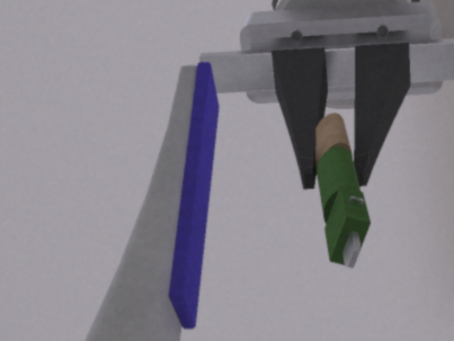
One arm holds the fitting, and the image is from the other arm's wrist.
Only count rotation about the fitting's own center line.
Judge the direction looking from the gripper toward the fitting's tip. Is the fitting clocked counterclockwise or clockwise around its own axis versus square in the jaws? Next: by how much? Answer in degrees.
Counterclockwise, 23°
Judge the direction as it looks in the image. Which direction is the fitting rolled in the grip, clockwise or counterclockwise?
Clockwise
